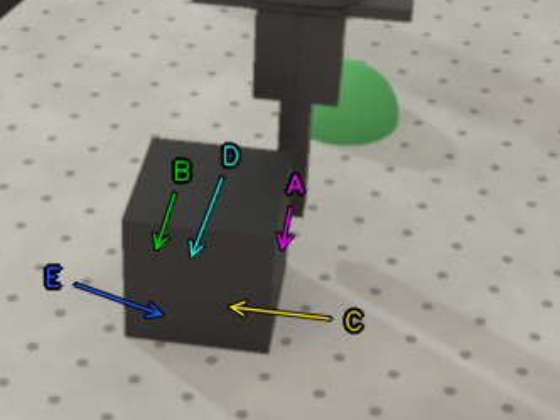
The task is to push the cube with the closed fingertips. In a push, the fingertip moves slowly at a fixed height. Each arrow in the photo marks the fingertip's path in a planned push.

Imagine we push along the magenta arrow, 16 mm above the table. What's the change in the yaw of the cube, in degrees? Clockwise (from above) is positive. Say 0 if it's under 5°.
15
